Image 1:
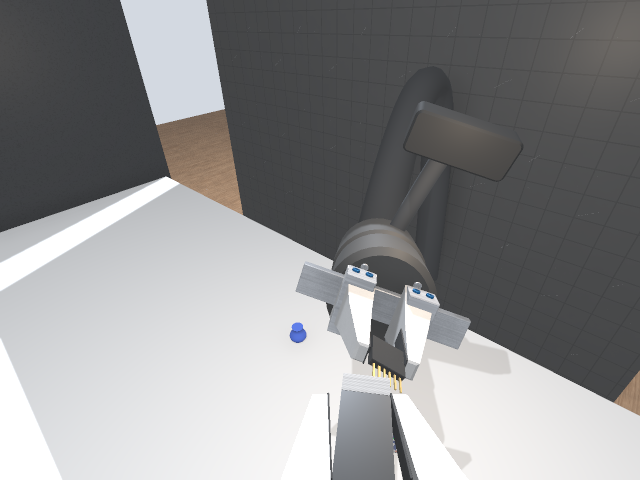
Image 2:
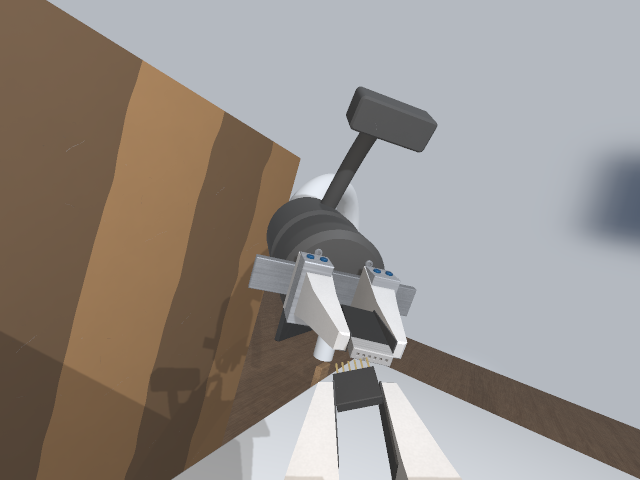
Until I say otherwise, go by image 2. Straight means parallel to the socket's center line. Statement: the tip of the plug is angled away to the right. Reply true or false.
true
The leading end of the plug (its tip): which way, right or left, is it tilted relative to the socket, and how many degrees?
Right, 1.8°
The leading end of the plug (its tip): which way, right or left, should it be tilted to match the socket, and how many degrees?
Left, 1.8°
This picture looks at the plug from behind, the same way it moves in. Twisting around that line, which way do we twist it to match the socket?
Clockwise.
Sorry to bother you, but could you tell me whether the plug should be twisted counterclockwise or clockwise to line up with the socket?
Clockwise
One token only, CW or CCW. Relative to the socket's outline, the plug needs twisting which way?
CW
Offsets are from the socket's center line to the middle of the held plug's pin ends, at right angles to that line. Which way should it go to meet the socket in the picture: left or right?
Right
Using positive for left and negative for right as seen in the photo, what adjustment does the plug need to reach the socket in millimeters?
-9 mm
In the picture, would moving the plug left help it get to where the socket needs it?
No
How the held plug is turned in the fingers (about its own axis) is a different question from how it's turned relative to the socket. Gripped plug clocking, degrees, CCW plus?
+12.7°
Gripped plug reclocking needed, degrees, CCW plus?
-12.7°
